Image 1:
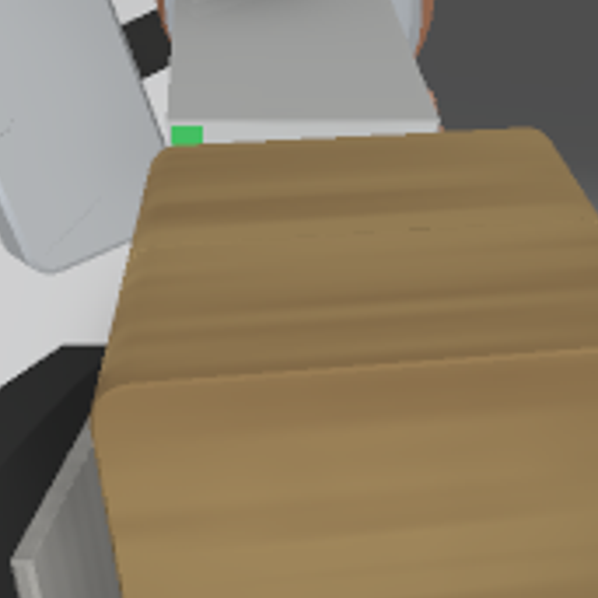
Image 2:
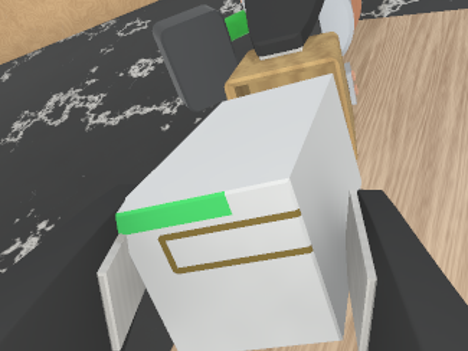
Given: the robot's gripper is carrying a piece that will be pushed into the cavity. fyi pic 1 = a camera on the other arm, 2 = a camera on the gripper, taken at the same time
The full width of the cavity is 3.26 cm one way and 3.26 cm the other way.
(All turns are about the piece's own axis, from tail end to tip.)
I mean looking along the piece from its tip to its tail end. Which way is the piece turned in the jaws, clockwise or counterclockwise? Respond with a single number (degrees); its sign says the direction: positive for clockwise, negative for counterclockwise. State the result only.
18

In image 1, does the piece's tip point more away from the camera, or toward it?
toward

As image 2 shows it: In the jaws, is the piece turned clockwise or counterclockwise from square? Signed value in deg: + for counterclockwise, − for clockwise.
18

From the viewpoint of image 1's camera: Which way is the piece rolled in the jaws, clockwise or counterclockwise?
clockwise
